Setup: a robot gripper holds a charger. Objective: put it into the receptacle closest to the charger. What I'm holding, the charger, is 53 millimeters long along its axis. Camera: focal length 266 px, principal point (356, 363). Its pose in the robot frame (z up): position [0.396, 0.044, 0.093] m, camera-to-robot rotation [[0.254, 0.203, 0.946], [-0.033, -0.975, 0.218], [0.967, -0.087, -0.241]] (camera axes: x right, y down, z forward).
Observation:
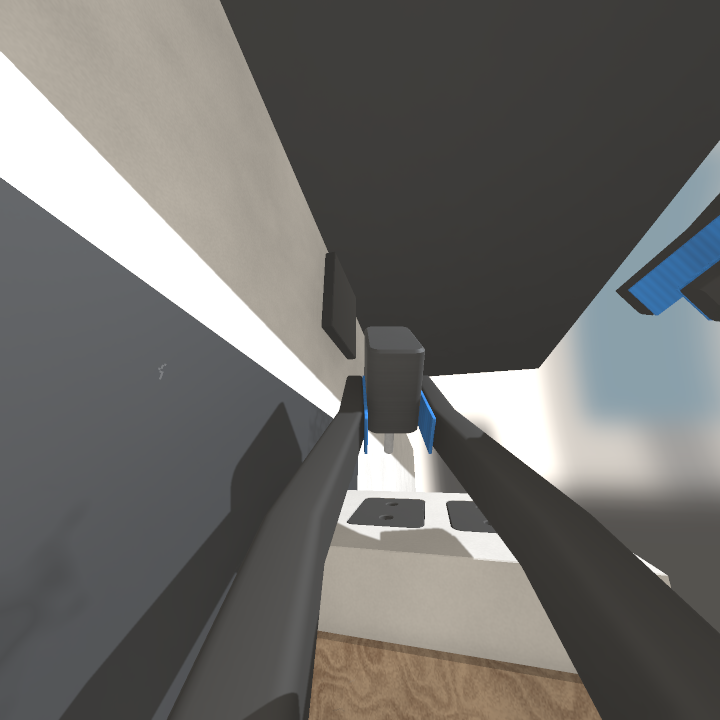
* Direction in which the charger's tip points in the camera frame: [0.00, 0.93, 0.36]
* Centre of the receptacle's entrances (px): (389, 510)

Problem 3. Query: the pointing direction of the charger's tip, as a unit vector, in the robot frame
[0.53, -0.83, -0.17]
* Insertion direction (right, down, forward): [0.03, 0.98, -0.22]

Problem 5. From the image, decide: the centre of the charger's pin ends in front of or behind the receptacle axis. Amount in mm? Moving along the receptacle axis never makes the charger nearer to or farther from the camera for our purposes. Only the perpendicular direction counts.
4 mm behind

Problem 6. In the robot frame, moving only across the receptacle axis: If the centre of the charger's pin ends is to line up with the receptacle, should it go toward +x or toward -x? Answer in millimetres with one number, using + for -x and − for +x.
4

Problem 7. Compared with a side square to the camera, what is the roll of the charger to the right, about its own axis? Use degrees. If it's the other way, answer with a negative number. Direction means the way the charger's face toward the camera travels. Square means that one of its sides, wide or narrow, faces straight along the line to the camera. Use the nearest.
8

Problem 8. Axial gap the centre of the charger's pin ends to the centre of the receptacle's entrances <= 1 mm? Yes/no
No

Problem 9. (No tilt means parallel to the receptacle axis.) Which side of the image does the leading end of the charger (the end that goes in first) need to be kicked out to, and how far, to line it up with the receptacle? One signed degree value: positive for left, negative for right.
-5°

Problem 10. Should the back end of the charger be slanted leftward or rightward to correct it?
It should be slanted leftward.
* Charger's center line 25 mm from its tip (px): (388, 394)
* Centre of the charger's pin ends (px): (386, 438)
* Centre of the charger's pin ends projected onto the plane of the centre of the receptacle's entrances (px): (390, 507)

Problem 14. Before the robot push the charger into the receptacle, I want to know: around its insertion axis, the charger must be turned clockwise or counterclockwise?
Clockwise

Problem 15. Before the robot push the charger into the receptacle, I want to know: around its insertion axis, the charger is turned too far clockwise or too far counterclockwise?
Too far counterclockwise

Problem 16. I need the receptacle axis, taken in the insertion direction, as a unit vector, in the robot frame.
[0.00, -1.00, 0.00]
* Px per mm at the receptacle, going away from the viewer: 0.7

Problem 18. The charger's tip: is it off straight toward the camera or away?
Away, by 33°.
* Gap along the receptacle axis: 31 mm
